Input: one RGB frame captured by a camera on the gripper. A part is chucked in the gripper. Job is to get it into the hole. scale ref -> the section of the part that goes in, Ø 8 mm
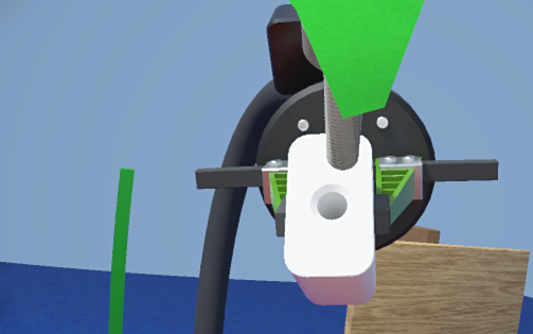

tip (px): x=342, y=157
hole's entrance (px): x=331, y=203
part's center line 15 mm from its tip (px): x=343, y=121
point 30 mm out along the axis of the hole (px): x=320, y=155
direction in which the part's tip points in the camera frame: [-0.05, 0.44, 0.90]
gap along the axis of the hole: 29.1 mm
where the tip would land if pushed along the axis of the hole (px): x=350, y=203

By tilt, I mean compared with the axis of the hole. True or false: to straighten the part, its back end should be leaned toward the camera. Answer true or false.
true

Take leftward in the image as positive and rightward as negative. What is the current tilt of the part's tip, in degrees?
5°

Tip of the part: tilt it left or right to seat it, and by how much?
Right by 5°

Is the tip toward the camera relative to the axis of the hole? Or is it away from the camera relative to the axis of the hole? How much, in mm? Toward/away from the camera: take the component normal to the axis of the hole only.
toward, 1.2 mm
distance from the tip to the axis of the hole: 5.4 mm
